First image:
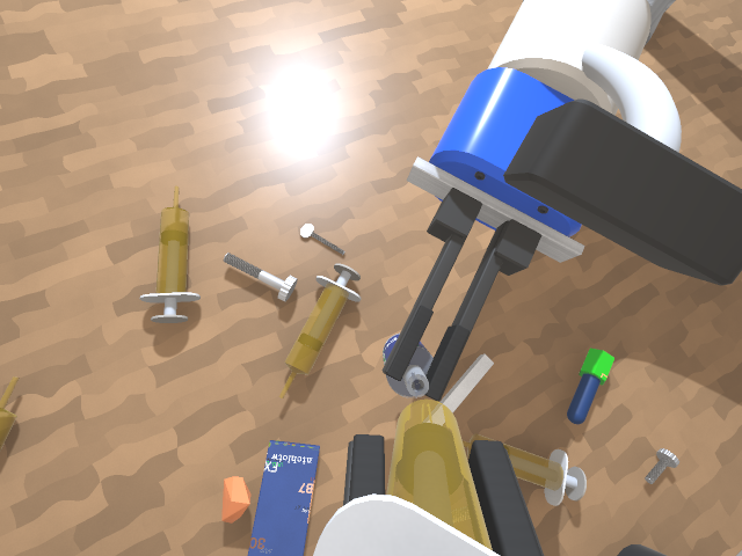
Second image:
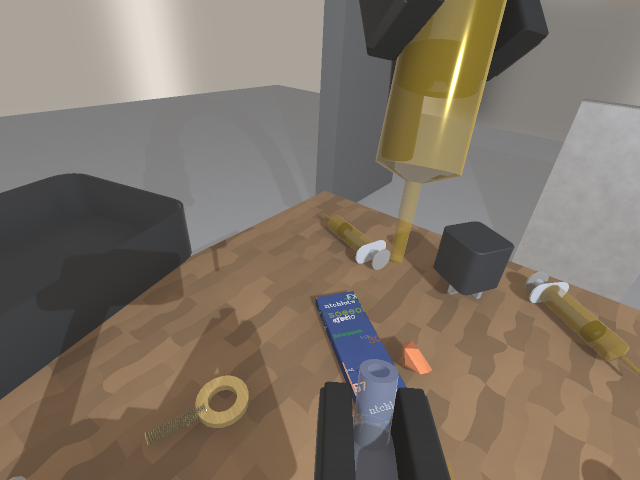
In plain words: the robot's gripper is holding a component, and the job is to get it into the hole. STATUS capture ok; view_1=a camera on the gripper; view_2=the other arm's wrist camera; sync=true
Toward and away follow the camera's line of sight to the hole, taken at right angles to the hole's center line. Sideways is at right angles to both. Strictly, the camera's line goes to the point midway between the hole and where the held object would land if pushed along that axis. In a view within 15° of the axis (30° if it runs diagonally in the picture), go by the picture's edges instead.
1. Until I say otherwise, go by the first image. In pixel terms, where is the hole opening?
[418, 385]

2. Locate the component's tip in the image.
[425, 407]

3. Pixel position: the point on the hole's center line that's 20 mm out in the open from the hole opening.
[424, 399]

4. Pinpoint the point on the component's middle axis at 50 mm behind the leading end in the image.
[430, 476]

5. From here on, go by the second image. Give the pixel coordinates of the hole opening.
[379, 370]

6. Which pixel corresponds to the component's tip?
[395, 261]

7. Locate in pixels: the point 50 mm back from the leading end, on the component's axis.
[449, 31]

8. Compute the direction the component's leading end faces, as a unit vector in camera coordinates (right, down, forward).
[-0.19, 0.97, 0.18]

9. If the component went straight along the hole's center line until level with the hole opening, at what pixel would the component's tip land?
[381, 369]

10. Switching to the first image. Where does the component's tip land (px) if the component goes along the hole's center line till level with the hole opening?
[416, 385]

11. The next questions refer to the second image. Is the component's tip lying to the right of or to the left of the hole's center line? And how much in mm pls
Right, 0.5 mm

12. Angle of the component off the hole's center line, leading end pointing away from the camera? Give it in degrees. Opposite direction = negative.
-4.5

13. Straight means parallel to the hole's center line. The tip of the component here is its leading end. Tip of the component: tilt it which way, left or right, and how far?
5.5° to the right

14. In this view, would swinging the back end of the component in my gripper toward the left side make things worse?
No
